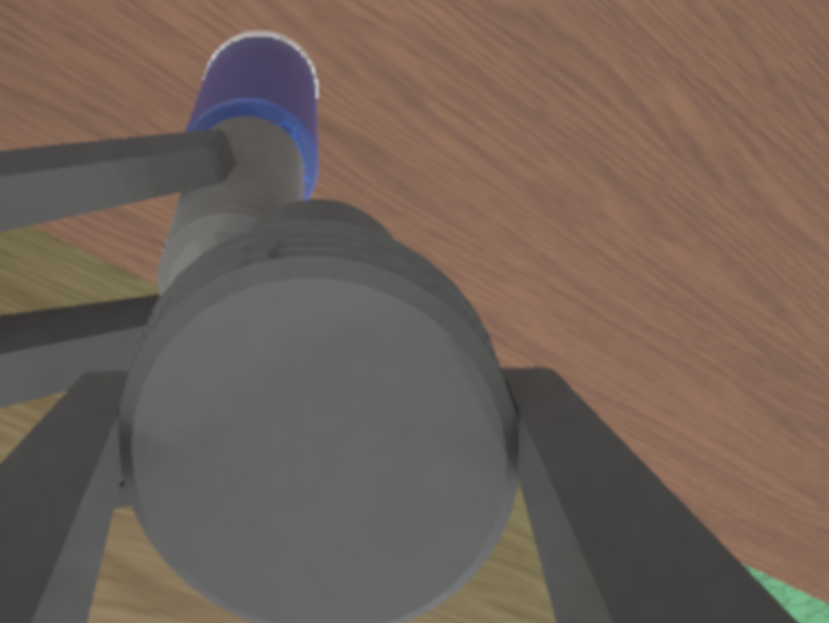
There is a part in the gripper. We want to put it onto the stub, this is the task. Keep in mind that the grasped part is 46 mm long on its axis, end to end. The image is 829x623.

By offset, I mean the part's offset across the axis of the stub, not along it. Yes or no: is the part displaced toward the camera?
Yes

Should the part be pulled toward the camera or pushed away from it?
pushed

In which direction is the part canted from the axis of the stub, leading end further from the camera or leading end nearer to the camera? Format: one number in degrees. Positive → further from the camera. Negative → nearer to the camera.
1

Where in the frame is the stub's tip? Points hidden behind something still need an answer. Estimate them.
(228, 286)

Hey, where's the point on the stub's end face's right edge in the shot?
(287, 290)

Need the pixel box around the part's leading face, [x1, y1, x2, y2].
[228, 198, 405, 361]

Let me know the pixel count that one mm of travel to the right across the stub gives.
7.1

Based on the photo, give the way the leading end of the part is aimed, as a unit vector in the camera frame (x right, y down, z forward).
[0.01, -0.33, 0.94]

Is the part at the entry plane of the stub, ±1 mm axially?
yes

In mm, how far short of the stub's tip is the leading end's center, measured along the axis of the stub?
0.4 mm

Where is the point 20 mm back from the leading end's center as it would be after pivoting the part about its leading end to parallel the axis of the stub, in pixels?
(318, 350)

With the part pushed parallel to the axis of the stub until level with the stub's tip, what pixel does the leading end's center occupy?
(317, 280)
